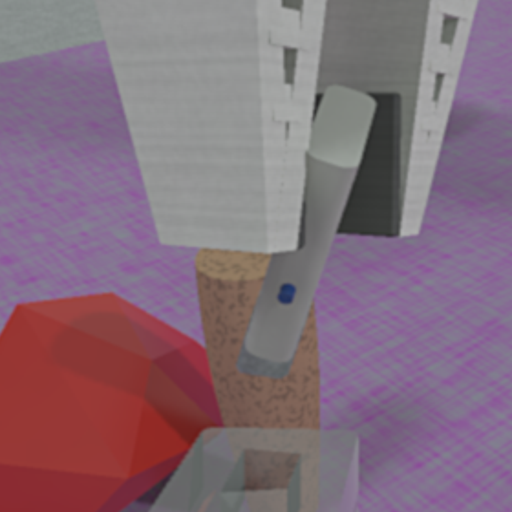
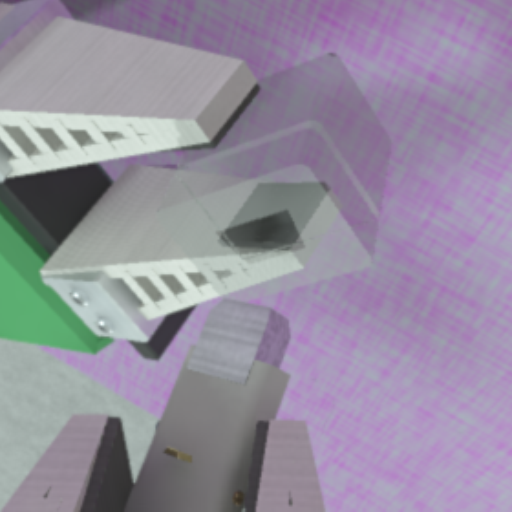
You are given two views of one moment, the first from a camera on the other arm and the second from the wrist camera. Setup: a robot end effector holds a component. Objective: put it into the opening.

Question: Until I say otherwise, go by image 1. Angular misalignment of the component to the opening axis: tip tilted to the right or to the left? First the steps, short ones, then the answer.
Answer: Tip at [267, 353]
30 mm back along its center line: [335, 145]
If it were straight, that would be at [264, 95]
The difference has a component of 65.1 px to the right
At about 9.51 px/mm, that's 65.1 / 9.51 = 6.8 mm
Its back end leans asin(6.8 / 30) = 13° that way, so its tip points to the left
Final answer: Left

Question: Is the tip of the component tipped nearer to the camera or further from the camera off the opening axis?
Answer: Further

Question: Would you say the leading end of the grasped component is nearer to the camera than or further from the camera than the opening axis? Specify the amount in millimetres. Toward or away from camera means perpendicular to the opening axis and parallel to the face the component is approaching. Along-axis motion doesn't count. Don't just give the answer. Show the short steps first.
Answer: Image 1: tip at [267, 353], opening at [263, 470]
Image 2: tip at [258, 309], opening at [263, 238]
Let g be the gap along the axis, d the offset away from image 1's camera, and s the offset to the right in image 1
s ≈ 0.7 mm
In image 1 it looks 13.0 mm out along the axis: 0.91 g + 0.41 d = 13.0
In image 2 it looks 8.5 mm out along the axis: 0.72 g - 0.56 d + 0.4 s = 8.5
Solving: g = 13.2 mm, d = 2.3 mm
Final answer: Further, 2.3 mm

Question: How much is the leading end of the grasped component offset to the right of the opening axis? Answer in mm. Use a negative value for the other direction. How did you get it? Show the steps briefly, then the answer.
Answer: Tip at [267, 353], opening at [263, 470]
Gap along the axis ≈ 13.2 mm
Pushed straight in, it lands at [269, 461]
Its miss has a component of 5.9 px to the right
Scale that way ≈ 8.69 px/mm
Offset = 5.9 / 8.69 = 0.7 mm
Final answer: 0.7
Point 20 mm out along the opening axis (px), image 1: [261, 302]
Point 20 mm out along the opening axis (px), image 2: [229, 355]
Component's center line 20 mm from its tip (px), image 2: [196, 471]
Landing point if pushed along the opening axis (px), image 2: [279, 235]
